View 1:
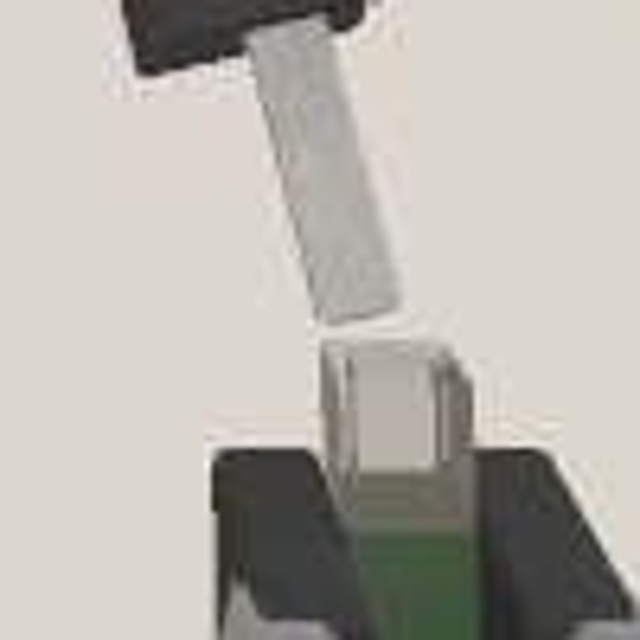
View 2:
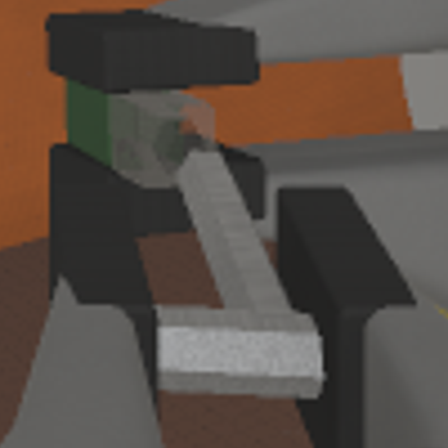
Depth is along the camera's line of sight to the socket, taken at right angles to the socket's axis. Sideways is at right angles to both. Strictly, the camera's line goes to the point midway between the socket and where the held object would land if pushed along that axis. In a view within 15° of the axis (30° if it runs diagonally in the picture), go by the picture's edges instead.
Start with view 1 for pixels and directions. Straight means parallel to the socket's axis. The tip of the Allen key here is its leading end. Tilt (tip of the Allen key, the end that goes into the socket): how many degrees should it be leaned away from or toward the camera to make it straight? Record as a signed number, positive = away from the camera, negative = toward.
14°
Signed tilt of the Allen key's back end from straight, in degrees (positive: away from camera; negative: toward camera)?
+14°
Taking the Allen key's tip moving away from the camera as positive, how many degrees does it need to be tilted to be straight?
14°
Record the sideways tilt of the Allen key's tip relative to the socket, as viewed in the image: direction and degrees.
Right, 15°
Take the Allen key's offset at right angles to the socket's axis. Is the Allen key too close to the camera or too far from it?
Too close
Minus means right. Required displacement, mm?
-2.1 mm
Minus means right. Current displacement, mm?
2.1 mm
